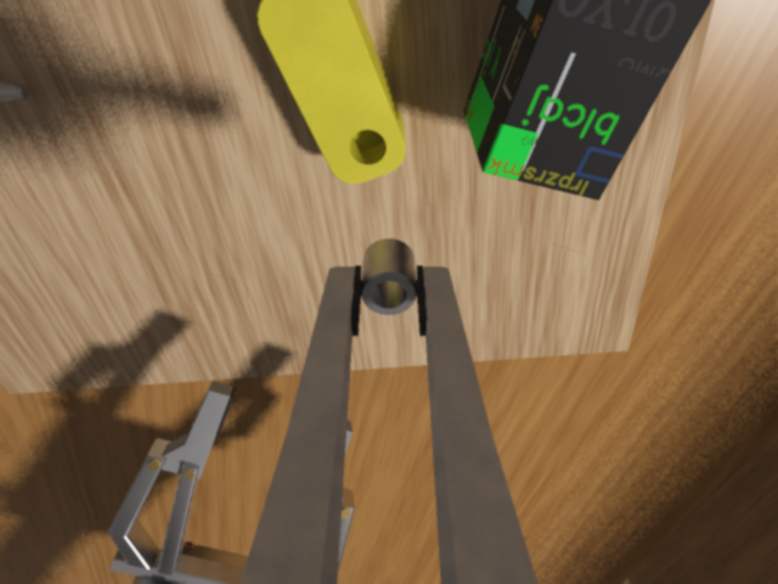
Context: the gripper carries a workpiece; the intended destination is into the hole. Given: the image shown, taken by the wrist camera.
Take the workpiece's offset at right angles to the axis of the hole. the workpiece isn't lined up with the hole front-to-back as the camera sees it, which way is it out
forward, toward the camera
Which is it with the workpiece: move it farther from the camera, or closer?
Move it farther from the camera, 1.0 mm.
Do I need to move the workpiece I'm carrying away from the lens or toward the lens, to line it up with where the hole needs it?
I need to move it away from the lens.
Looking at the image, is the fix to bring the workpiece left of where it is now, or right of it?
The fix is to bring it left.
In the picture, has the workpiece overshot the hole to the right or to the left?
It has overshot to the right.
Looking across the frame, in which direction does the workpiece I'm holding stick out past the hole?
To the right.
